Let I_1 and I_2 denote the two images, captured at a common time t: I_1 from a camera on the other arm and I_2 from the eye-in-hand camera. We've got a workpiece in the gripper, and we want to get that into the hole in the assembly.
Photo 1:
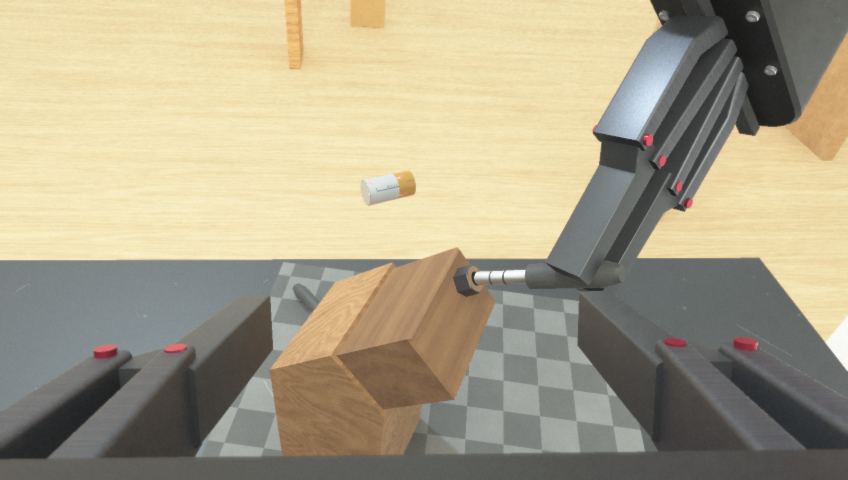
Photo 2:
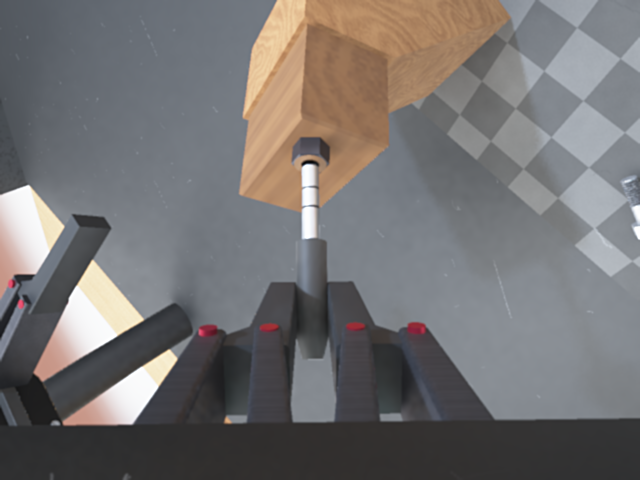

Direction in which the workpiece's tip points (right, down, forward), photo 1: [-0.76, 0.07, 0.65]
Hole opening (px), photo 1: (475, 278)
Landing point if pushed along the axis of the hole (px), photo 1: (475, 278)
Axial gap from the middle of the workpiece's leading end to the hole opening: 1 mm
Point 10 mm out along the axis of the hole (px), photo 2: (308, 187)
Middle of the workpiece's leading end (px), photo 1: (476, 278)
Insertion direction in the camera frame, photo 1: [-0.75, 0.27, 0.60]
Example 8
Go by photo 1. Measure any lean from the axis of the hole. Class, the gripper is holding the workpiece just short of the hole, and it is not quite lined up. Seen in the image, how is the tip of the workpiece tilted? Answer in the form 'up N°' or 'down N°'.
up 11.5°
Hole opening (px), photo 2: (310, 164)
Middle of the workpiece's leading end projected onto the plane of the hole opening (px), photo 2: (310, 164)
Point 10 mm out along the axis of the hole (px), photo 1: (492, 273)
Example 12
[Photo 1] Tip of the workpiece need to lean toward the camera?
Yes
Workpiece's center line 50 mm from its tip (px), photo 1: (572, 275)
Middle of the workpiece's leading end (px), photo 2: (310, 166)
